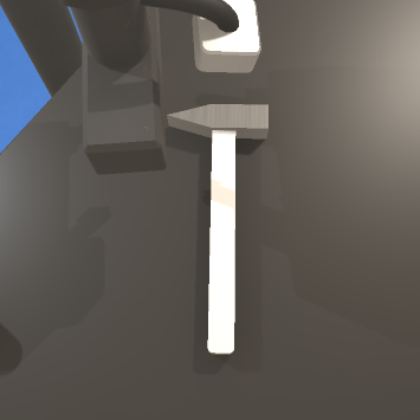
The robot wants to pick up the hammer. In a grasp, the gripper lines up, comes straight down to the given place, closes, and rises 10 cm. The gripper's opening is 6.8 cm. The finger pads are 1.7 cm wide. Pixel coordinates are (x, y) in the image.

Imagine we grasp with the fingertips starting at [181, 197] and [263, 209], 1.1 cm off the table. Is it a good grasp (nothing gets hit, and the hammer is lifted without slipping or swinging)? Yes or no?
Yes
